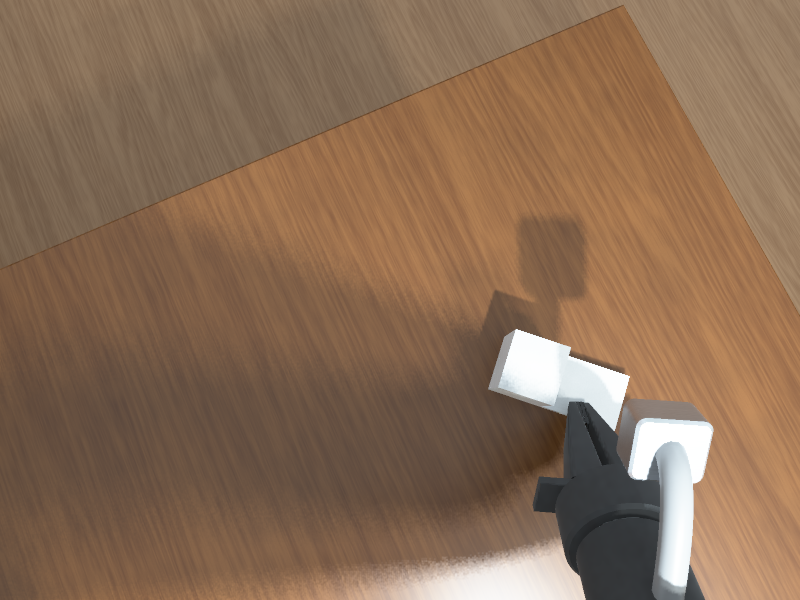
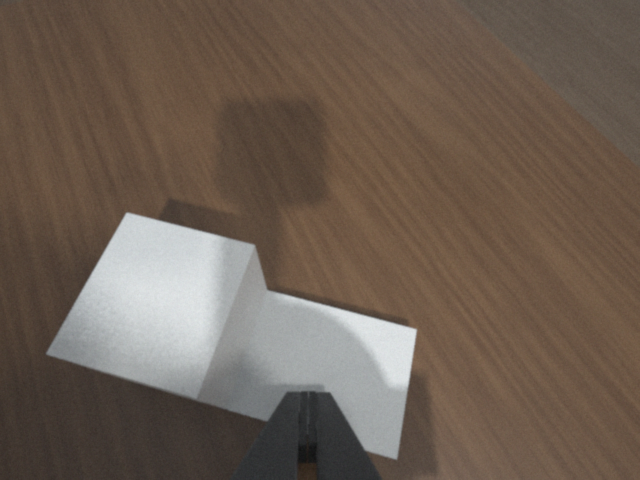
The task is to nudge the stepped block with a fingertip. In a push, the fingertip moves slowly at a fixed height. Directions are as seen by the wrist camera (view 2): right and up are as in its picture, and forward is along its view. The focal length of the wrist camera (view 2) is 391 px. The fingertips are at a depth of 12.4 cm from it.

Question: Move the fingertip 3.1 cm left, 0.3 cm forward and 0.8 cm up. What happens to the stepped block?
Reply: It slides, and turns clockwise by about 20° (seen from above).
